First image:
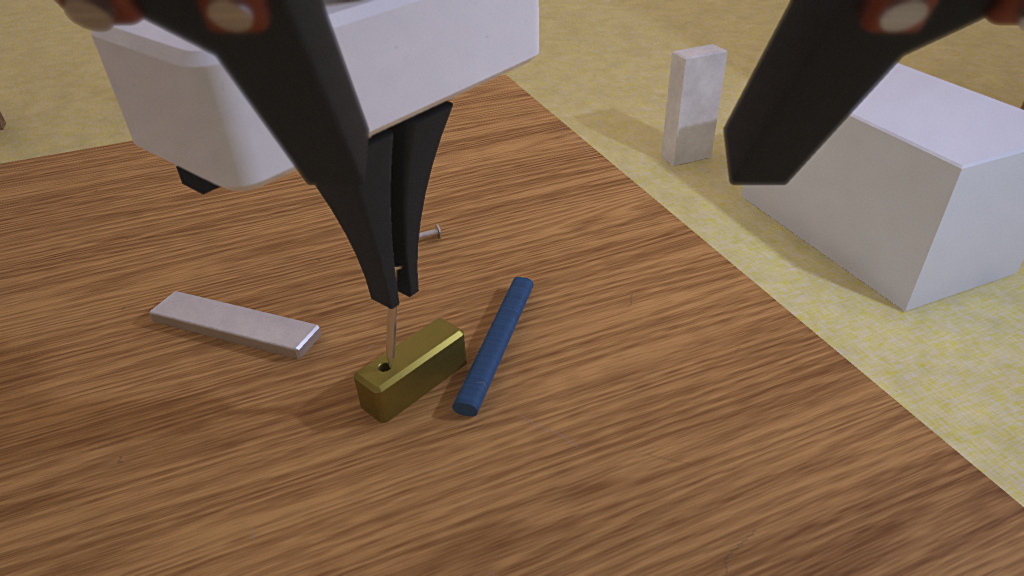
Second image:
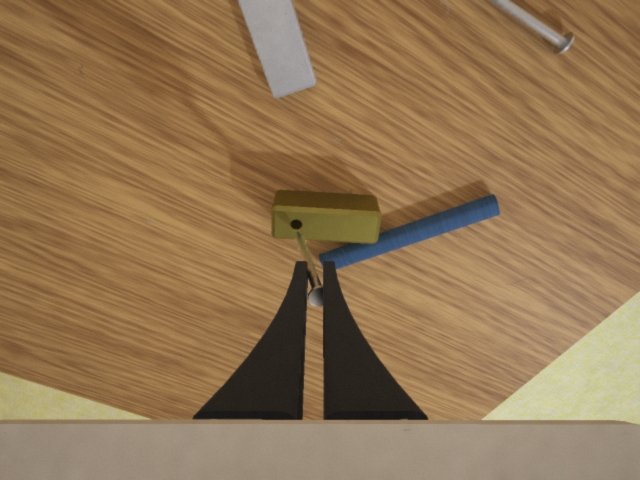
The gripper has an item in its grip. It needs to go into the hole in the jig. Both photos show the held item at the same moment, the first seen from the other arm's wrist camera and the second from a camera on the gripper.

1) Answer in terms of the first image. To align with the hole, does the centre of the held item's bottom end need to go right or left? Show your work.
Tip at (390, 367), hole at (384, 366)
Gap along the axis ≈ 1.1 mm
Pushed straight in, it lands at (390, 369)
Its miss has a component of 5.3 px right
Scale that way ≈ 2.57 px/mm
Offset = 5.3 / 2.57 = 2.1 mm
Final answer: Left
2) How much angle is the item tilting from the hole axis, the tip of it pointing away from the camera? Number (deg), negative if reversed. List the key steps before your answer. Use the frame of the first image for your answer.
If it were straight, the item would be seen about 48° from end-on
It's seen about 56° from end-on
Its back end leans 56 - 48 = 8° away from the camera, so its tip points toward the camera
Final answer: -8
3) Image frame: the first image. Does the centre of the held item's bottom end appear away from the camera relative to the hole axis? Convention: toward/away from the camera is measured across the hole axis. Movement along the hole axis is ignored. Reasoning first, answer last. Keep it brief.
The first image: tip at (390, 367), hole at (384, 366)
The second image: tip at (297, 231), hole at (296, 224)
Let g be the gap along the axis, d the offset away from the first image's camera, and s the offset to the right in the first image
s ≈ 2.0 mm
In the first image it looks -0.6 mm out along the axis: 0.74 g + 0.67 d = -0.6
In the second image it looks 2.9 mm out along the axis: 0.48 g - 0.77 d + 0.42 s = 2.9
Solving: g = 1.0 mm, d = -2.0 mm
Final answer: No
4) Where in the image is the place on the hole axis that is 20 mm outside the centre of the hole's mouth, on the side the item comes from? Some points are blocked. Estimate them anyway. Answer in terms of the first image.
(377, 328)
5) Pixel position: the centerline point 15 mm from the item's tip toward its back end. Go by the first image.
(391, 334)
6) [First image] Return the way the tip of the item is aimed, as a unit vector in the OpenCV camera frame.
[-0.11, 0.88, 0.45]
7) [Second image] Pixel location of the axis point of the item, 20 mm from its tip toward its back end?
(305, 256)
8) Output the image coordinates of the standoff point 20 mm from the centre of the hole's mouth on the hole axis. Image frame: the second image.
(293, 249)
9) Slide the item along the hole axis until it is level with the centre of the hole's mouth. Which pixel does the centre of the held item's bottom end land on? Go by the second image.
(297, 230)
